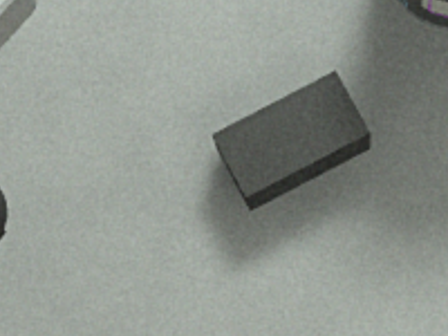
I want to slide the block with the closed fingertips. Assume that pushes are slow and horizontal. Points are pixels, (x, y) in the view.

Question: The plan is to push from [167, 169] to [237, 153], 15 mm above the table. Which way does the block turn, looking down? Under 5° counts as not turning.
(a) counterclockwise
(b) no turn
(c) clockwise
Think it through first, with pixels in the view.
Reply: In the view, it goes mostly right.
The center of mass is at [292, 141].
The push's line passes through the center of mass.
Pushing right, through the center of mass, slides it with almost no turn.
Answer: b
